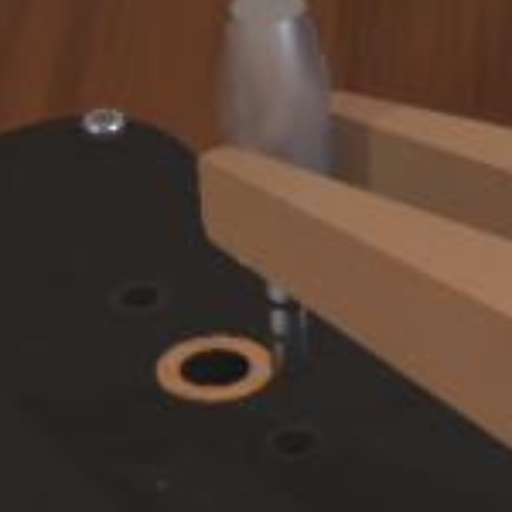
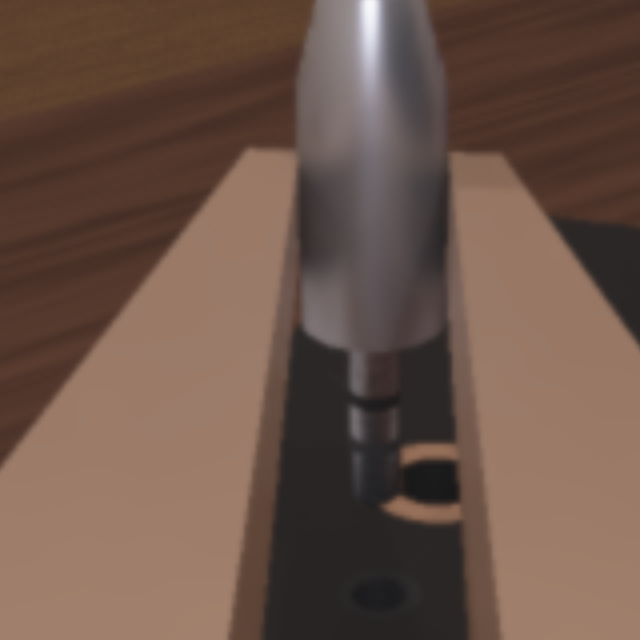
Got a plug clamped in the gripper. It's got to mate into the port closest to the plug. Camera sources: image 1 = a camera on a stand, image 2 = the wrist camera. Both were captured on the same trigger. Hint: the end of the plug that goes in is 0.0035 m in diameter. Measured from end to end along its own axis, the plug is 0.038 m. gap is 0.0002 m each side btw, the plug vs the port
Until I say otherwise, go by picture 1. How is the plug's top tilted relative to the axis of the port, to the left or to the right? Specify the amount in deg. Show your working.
Leading end at (289, 372)
30 mm back along its center line: (272, 86)
If it were straight, that would be at (273, 85)
The difference has a component of 0.3 px to the left
At about 11.29 px/mm, that's 0.3 / 11.29 = 0.0 mm
Its top leans asin(0.0 / 30) = 0° that way
Answer: 0 degrees
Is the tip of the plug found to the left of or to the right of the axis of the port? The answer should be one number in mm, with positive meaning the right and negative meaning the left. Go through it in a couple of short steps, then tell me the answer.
Leading end at (289, 372), port at (295, 443)
Gap along the axis ≈ 8.0 mm
Pushed straight in, it lands at (294, 443)
Its miss has a component of 1.1 px to the left
Scale that way ≈ 10.62 px/mm
Offset = 1.1 / 10.62 = 0.1 mm
Answer: -0.1
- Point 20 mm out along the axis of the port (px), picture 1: (284, 259)
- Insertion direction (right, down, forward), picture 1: [0.02, 0.78, 0.63]
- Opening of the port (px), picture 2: (379, 594)
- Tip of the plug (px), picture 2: (376, 496)
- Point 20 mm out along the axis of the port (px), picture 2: (377, 342)
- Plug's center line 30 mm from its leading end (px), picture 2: (371, 96)
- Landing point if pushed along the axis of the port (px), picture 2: (377, 595)
